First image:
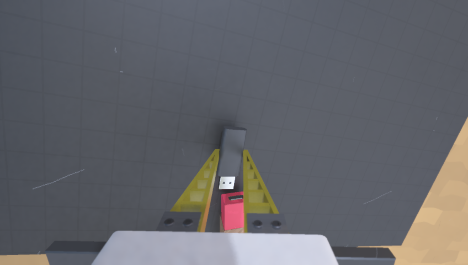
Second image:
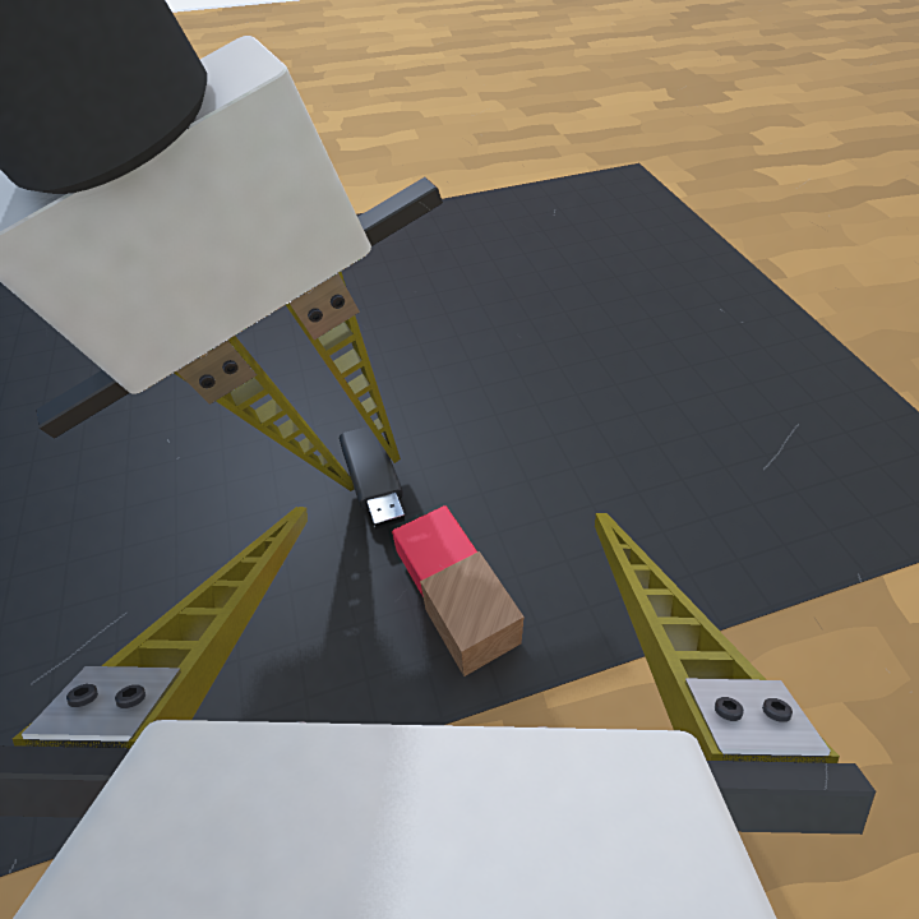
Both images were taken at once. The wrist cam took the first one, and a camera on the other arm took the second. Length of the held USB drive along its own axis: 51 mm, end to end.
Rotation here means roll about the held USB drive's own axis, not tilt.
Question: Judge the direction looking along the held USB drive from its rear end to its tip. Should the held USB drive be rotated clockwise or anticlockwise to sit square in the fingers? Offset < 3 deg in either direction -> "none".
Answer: clockwise

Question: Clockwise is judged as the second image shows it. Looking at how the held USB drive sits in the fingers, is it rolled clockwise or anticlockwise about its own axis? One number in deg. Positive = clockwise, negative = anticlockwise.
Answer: 17.4
